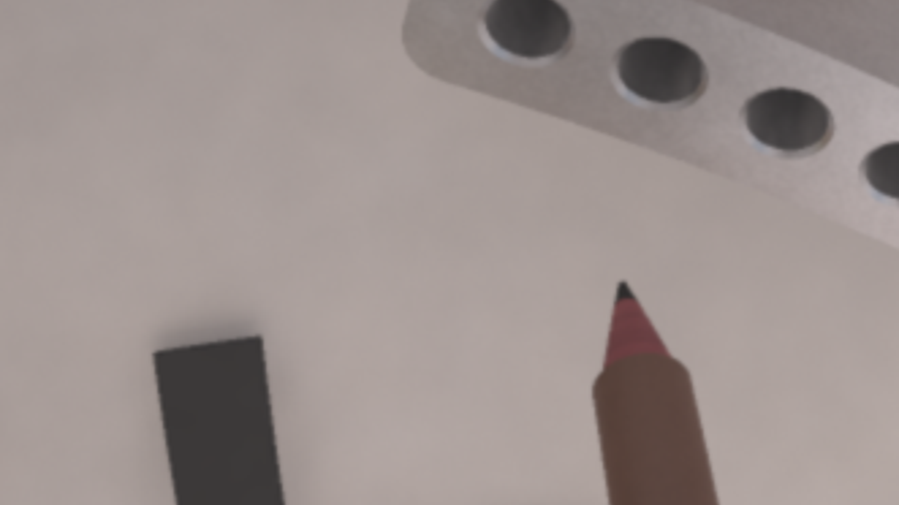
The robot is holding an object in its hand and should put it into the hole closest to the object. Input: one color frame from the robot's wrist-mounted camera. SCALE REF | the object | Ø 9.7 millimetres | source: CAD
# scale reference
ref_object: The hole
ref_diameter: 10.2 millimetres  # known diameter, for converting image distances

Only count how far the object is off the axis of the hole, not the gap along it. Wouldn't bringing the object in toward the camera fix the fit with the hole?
Yes

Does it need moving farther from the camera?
No.

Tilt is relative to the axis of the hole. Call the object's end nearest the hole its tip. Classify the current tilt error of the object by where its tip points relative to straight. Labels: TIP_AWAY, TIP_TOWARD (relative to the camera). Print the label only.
TIP_AWAY

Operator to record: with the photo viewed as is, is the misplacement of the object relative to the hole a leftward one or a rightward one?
Rightward

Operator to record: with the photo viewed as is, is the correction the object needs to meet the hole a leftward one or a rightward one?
Leftward

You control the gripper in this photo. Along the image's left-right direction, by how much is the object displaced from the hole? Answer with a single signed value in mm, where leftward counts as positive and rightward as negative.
-1.2 mm

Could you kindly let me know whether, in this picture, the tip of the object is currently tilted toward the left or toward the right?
The tip is tilted toward the left.
